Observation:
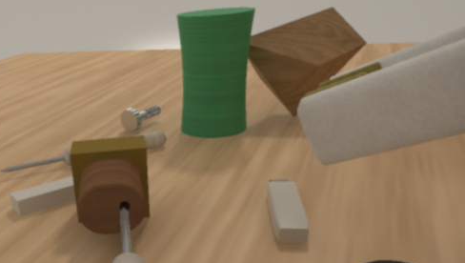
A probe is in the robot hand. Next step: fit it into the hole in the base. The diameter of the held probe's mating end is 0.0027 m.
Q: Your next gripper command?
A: It's lined up and straight, so push it straight in.
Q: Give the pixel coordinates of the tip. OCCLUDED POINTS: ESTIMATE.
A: (123, 207)
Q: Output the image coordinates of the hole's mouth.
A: (124, 206)
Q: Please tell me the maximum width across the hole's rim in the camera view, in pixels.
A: 11
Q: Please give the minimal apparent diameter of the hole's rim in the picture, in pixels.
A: 10
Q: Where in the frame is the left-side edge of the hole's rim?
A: (119, 206)
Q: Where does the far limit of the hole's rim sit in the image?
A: (125, 211)
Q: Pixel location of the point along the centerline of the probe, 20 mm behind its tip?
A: (125, 236)
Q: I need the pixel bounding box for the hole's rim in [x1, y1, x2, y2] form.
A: [119, 201, 130, 211]
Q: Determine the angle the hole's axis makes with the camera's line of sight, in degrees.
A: 25
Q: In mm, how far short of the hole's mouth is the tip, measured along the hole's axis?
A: 1 mm
